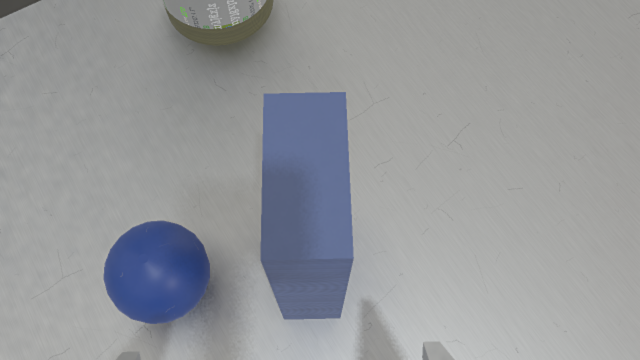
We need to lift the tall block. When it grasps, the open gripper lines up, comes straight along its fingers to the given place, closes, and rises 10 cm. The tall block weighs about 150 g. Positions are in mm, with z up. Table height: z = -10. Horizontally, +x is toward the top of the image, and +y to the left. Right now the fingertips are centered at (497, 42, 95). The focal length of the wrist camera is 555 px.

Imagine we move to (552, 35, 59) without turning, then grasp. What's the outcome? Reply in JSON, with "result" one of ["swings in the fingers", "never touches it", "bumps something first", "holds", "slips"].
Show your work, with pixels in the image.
Open fingertips: (205, 213) and (413, 207)
Their height above the table: 69 mm
Way in: clear.
The fingers overlap it by 44 mm from their tips.
Width at the pads: 26 mm
Once gripped, the pads press on it head-on.
Weight: about 150 g
Center of mass: (309, 227)
The pads can hold that.
Answer: {"result": "holds"}

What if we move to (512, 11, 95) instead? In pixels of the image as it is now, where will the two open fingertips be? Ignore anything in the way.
(256, 304) and (527, 295)

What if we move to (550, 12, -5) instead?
(278, 262) and (440, 257)

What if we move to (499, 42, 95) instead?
(141, 351) and (422, 342)
